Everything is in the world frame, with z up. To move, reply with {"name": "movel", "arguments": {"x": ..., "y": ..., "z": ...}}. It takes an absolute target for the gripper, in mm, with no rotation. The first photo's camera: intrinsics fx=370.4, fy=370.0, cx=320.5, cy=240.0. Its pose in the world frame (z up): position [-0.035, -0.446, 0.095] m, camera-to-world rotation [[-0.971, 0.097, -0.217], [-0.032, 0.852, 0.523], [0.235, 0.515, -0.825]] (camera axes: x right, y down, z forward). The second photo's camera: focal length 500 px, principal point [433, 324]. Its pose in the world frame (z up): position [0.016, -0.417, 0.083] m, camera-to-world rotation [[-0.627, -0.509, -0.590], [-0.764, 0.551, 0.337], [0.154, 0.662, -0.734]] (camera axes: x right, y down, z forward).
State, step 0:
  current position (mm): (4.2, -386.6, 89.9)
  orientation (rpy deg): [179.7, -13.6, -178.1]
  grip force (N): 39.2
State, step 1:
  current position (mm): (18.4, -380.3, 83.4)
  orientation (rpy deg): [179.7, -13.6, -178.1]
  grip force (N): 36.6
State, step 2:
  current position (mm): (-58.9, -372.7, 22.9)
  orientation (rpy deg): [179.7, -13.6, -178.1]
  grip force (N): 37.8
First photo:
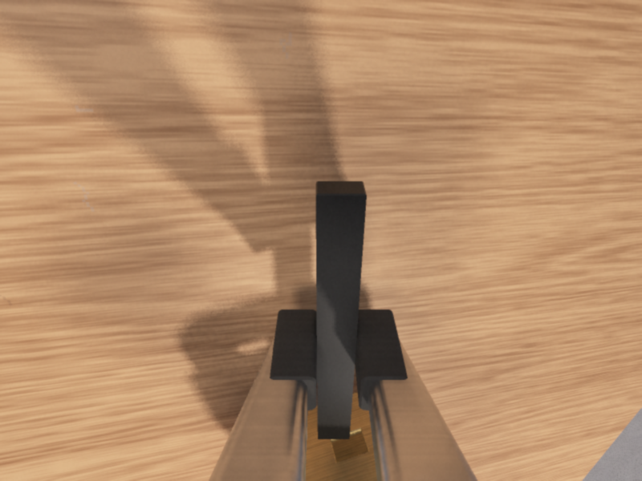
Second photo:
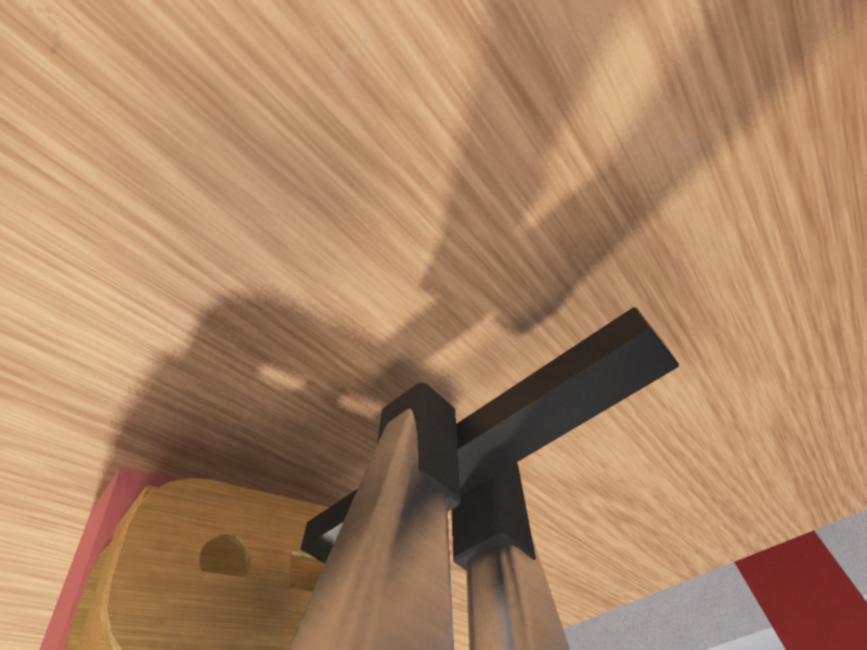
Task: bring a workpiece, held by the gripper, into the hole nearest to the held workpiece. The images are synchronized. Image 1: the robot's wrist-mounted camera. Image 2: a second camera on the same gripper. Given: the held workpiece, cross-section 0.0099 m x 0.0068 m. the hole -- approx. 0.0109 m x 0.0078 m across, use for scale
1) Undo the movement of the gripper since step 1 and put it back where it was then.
{"name": "movel", "arguments": {"x": 18.4, "y": -380.3, "z": 83.4}}
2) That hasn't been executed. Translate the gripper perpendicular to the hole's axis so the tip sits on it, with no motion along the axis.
{"name": "movel", "arguments": {"x": -62.5, "y": -373.4, "z": 24.2}}
